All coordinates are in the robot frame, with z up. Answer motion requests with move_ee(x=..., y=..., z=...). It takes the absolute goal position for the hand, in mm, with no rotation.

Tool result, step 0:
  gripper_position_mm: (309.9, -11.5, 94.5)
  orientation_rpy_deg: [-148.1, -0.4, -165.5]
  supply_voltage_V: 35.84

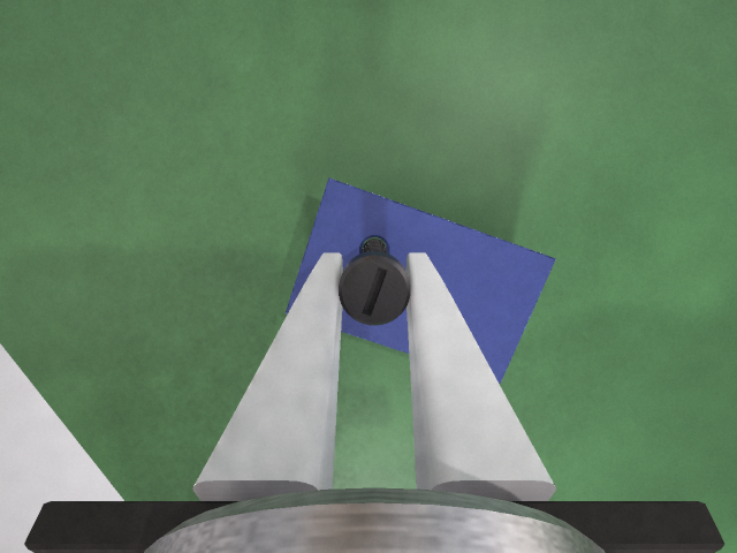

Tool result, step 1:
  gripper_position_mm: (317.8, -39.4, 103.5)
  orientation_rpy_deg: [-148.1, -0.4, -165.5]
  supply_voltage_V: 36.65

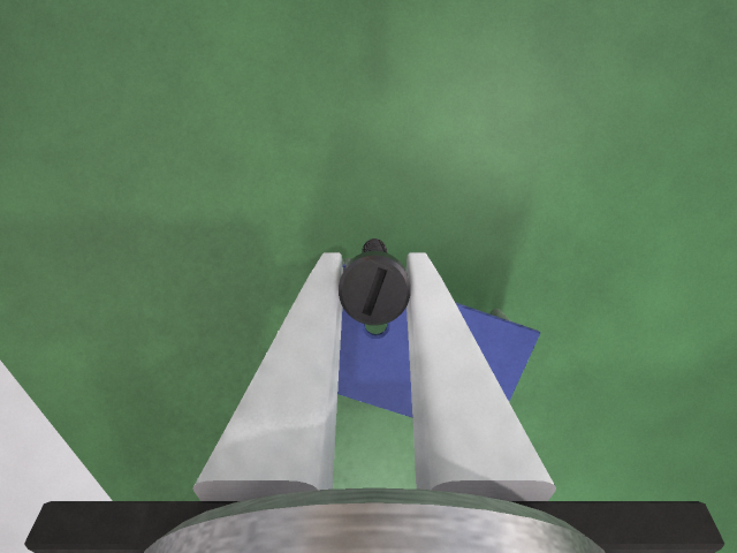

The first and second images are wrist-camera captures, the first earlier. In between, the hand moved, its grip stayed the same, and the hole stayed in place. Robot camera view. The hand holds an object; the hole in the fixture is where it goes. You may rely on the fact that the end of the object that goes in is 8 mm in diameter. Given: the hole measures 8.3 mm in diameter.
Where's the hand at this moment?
(317.8, -39.4, 103.5)
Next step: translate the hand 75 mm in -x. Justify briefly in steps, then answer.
Now at (317.8, -39.4, 103.5)
Move by (-75.0, 0.0, 0.0)
x: 317.8 - 75.0 = 242.8
y: -39.4 + 0.0 = -39.4
z: 103.5 + 0.0 = 103.5
Answer: move_ee(x=242.8, y=-39.4, z=103.5)
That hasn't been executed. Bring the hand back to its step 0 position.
move_ee(x=309.9, y=-11.5, z=94.5)
